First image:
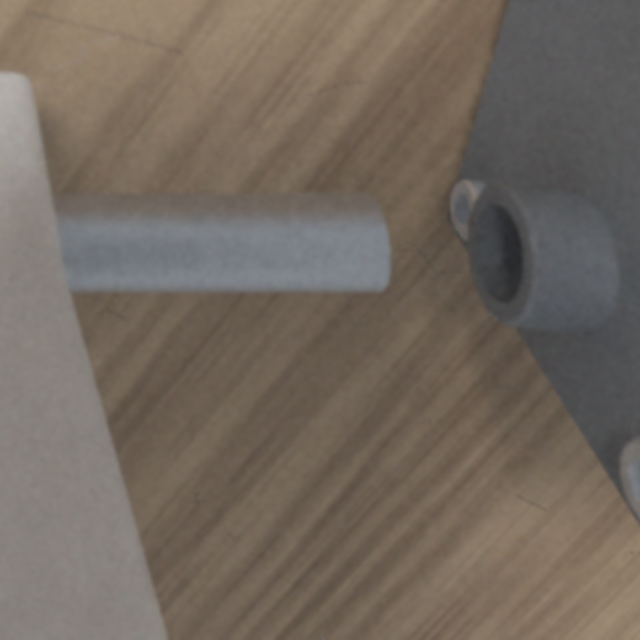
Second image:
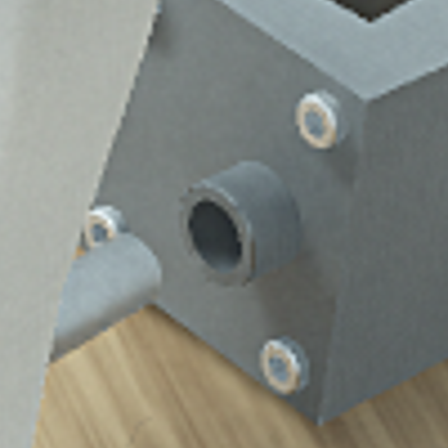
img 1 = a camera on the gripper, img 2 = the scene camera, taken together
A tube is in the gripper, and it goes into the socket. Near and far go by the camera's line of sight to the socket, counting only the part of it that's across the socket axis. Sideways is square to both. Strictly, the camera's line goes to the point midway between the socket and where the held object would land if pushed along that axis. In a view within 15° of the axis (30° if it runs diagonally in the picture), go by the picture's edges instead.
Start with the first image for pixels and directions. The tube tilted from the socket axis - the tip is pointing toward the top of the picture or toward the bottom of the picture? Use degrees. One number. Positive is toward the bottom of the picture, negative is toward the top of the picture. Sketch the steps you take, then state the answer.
Tip at (372, 241)
20 mm back along its center line: (160, 241)
If it were straight, that would be at (162, 221)
The difference has a component of 21.1 px toward the bottom of the picture
At about 11.46 px/mm, that's 21.1 / 11.46 = 1.8 mm
Its back end leans asin(1.8 / 20) = 5° that way, so its tip points toward the top of the picture
So: -5
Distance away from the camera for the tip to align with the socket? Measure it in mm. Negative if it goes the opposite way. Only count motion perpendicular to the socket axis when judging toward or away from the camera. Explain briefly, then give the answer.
The first image: tip at (372, 241), socket at (498, 252)
The second image: tip at (133, 268), socket at (214, 236)
Let g be the gap along the axis, d the offset away from the first image's camera, and s the offset downward in the first image
s ≈ 0.1 mm
In the first image it looks 10.7 mm out along the axis: 0.88 g + 0.47 d = 10.7
In the second image it looks -0.6 mm across the axis (down is positive): 0.99 d + 0.16 s = -0.6
Solving: g = 12.5 mm, d = -0.6 mm
So: 0.6
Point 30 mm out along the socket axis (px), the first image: (186, 221)
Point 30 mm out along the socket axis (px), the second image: (15, 330)
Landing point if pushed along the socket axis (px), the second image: (214, 230)
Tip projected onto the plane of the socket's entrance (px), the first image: (502, 254)
